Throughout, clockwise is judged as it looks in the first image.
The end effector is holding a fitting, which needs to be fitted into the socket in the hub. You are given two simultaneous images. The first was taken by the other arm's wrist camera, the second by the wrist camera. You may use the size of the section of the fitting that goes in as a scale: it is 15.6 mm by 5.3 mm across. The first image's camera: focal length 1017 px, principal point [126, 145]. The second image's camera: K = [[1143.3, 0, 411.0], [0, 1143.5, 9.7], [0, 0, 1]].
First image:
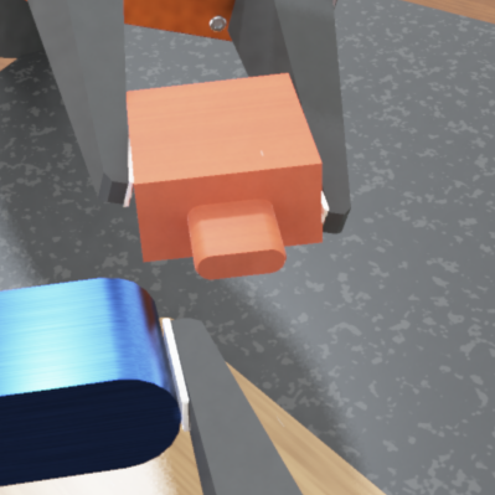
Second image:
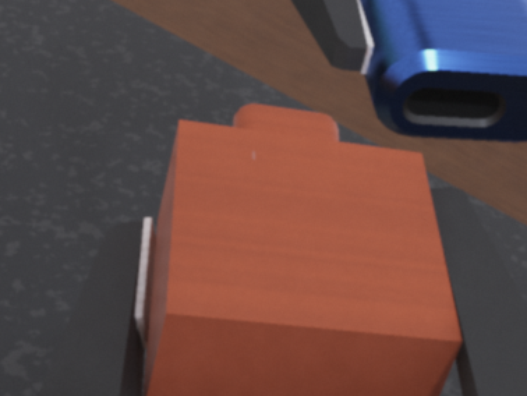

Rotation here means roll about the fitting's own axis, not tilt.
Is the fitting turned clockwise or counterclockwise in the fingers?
counterclockwise
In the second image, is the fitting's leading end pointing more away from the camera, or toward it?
away
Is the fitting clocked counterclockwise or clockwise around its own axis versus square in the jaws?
counterclockwise
